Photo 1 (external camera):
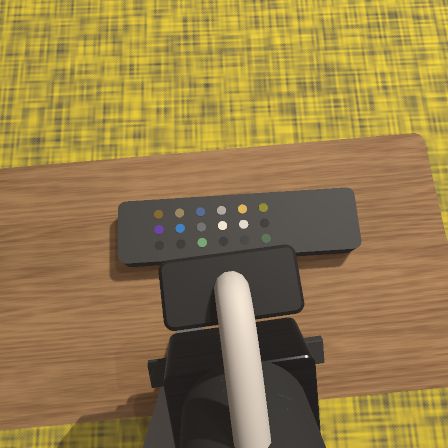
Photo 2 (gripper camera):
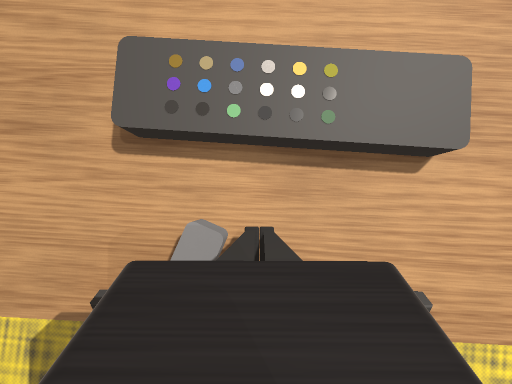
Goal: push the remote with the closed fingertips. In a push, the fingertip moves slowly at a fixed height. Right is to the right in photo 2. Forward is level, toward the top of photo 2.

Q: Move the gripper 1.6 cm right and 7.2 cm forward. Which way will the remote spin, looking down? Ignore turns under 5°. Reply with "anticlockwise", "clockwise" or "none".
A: none

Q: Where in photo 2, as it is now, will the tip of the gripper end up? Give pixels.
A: [287, 99]
